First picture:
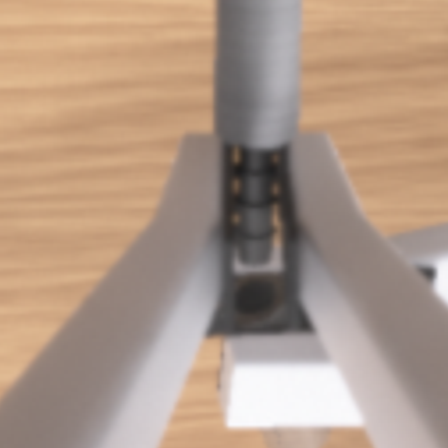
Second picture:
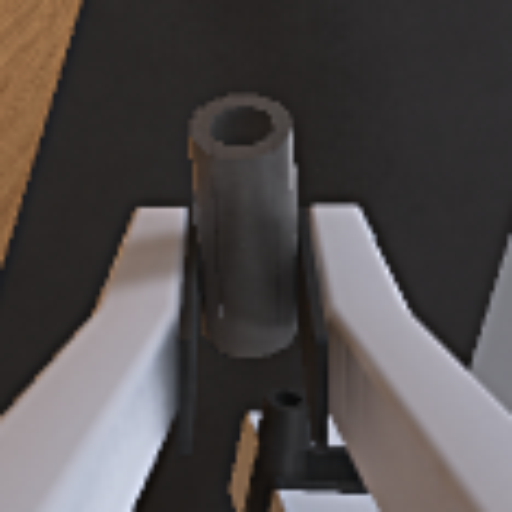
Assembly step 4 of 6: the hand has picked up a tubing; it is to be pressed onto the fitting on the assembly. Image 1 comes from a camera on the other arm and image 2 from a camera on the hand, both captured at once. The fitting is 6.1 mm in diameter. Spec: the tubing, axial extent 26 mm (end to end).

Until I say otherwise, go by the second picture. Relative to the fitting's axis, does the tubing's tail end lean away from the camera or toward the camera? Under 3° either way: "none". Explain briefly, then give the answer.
If it were straight, the tubing would be seen about 64° from end-on
It's seen about 46° from end-on
Its tail end leans 64 - 46 = 18° toward the camera, so its leading end points away from the camera
Answer: Toward
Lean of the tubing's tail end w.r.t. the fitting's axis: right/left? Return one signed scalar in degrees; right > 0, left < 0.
-7
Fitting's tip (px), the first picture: (254, 258)
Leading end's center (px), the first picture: (254, 296)
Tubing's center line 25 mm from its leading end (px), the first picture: (296, 425)
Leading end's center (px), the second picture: (250, 322)
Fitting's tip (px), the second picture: (287, 398)
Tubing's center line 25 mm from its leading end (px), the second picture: (241, 132)
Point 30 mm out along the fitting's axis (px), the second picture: (321, 132)
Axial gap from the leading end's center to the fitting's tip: 8.7 mm
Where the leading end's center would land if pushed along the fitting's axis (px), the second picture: (240, 400)
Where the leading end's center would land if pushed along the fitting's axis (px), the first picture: (255, 239)
